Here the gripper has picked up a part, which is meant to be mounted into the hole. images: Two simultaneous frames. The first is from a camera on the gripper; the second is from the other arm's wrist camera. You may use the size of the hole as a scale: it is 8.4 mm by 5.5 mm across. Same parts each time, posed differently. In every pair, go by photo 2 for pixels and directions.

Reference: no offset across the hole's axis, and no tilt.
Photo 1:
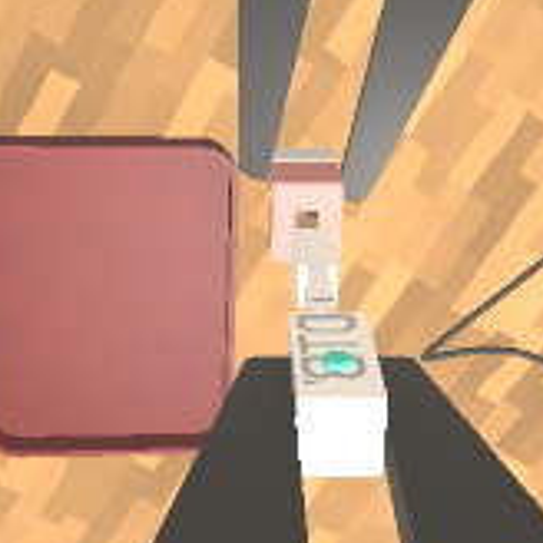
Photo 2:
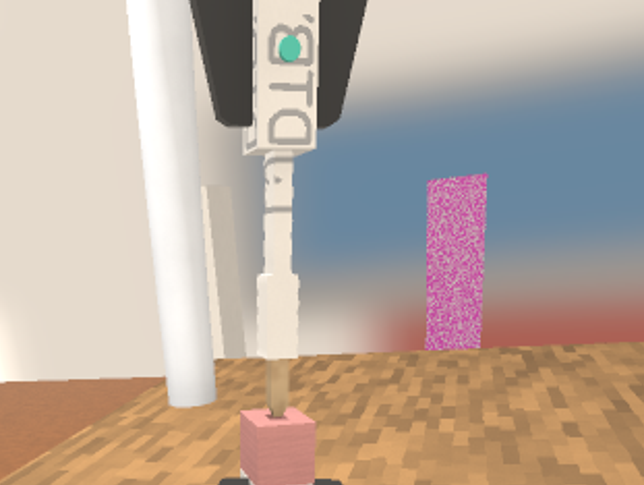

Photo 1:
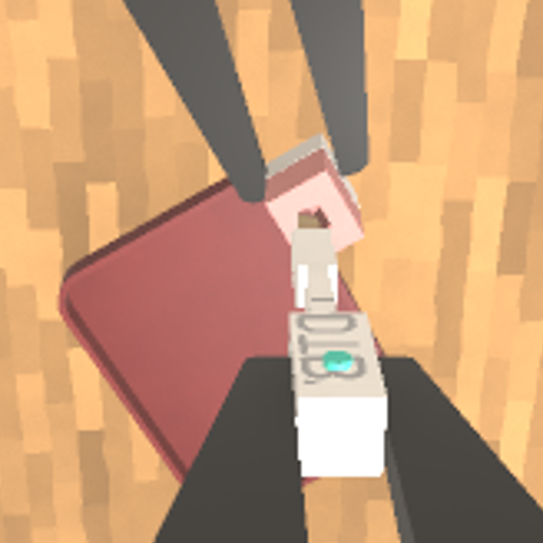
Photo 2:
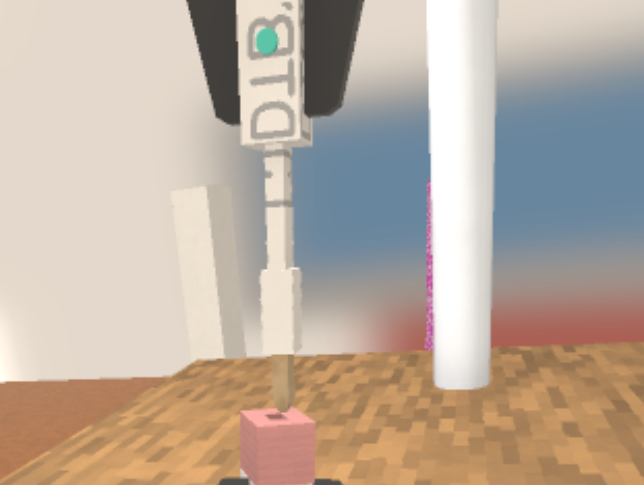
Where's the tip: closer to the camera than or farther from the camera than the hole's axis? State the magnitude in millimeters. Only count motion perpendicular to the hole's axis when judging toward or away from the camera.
0.4 mm closer

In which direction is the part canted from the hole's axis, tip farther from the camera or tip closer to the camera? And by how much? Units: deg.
1° farther

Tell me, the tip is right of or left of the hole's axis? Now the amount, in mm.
2.2 mm right

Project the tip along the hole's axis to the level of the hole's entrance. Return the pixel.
[283, 416]

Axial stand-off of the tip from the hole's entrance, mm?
1.6 mm
